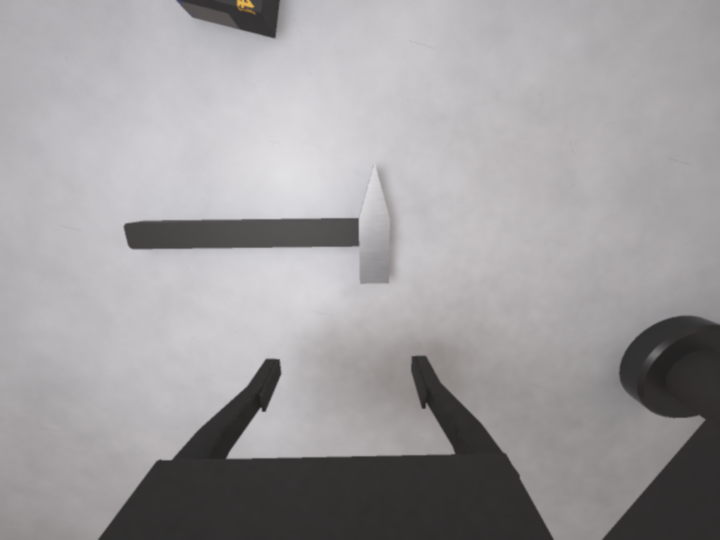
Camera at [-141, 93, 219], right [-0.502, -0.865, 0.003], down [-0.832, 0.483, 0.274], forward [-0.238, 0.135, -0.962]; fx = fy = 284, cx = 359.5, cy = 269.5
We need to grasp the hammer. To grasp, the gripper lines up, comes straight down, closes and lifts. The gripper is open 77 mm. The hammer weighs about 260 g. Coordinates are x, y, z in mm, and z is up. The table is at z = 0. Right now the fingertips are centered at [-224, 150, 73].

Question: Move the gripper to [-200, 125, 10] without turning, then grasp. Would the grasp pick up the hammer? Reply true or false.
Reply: true

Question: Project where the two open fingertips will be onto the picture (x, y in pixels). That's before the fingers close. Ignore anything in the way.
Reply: [312, 280] and [411, 278]
